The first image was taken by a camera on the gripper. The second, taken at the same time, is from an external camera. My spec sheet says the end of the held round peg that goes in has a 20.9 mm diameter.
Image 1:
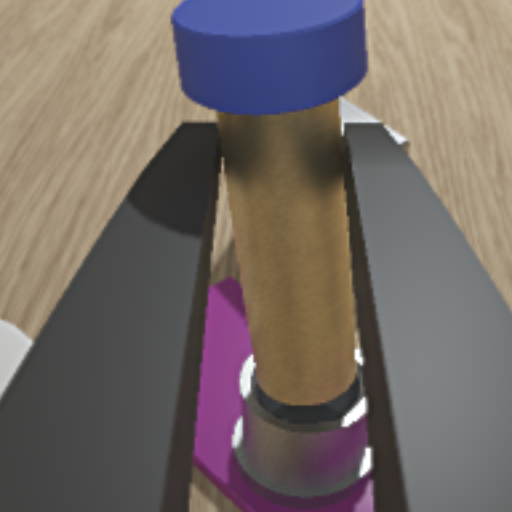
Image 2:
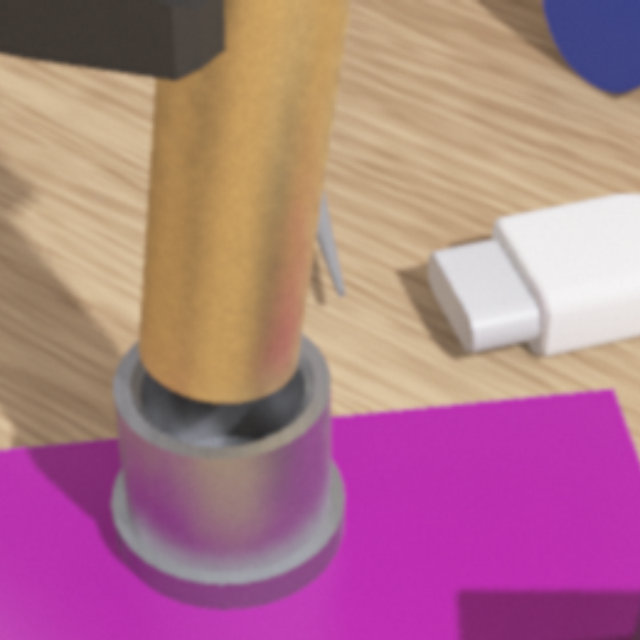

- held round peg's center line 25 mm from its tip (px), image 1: (296, 277)
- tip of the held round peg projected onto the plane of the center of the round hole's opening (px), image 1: (305, 383)
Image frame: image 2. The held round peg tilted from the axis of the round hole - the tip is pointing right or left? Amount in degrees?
7° left
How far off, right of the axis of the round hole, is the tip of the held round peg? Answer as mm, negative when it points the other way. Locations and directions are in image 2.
0
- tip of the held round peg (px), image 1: (306, 369)
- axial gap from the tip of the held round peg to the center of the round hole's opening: 5 mm
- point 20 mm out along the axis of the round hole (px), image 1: (312, 316)
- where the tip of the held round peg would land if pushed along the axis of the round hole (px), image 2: (220, 376)
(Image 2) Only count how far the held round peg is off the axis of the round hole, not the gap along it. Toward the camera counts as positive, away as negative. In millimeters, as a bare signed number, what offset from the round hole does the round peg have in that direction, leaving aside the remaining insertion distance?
-1
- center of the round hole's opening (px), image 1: (308, 380)
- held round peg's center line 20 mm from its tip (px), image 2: (232, 222)
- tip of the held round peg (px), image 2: (218, 349)
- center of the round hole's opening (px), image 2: (222, 382)
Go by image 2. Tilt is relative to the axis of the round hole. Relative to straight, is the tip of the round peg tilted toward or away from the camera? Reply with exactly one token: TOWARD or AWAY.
TOWARD
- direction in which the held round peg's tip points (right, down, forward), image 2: [-0.11, 0.68, 0.72]
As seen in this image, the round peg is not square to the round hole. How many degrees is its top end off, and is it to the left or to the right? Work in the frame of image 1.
6 degrees, to the left
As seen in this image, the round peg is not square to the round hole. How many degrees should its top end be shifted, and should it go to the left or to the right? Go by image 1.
6 degrees, to the right
